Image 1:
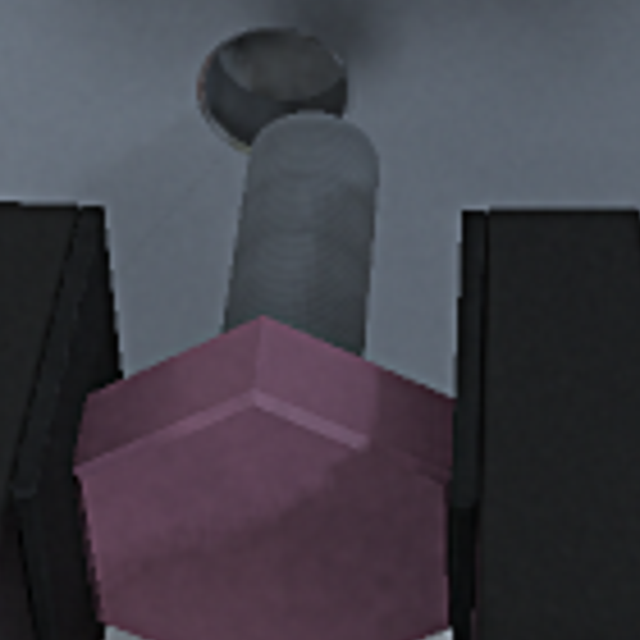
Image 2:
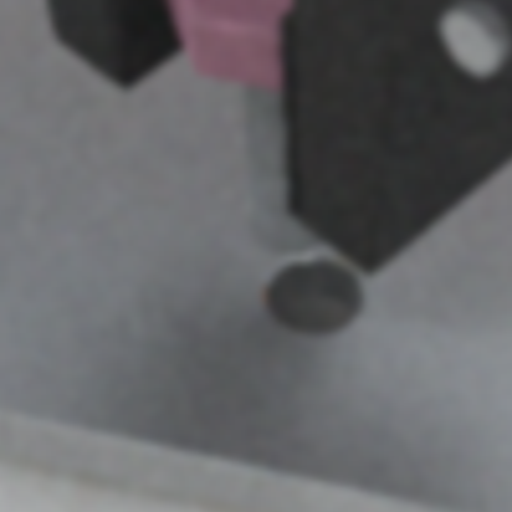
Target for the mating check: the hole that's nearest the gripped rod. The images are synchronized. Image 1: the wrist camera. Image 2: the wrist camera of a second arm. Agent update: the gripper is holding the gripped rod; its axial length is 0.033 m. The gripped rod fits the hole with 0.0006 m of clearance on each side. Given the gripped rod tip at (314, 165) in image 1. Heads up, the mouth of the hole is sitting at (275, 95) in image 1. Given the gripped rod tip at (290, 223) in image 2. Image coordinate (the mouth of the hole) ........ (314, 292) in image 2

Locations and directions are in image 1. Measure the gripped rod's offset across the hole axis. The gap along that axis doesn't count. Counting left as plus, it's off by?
-3 mm

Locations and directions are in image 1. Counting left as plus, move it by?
3 mm

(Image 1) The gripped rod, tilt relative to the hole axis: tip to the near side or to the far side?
Near side
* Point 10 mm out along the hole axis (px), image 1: (260, 186)
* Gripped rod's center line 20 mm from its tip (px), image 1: (287, 387)
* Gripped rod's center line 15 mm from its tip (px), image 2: (290, 108)
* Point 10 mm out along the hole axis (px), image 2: (312, 224)
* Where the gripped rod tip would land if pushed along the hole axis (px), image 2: (293, 274)
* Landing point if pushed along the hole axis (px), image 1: (322, 98)

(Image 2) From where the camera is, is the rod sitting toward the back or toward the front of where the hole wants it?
back

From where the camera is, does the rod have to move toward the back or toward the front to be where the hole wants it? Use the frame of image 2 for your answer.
front
